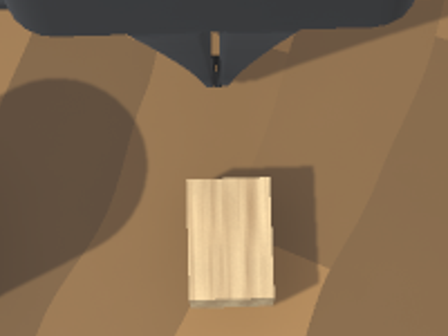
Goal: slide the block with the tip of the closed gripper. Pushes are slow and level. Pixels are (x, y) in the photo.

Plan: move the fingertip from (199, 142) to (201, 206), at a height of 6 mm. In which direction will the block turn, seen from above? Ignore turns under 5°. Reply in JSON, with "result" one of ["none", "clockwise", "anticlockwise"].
{"result": "anticlockwise"}
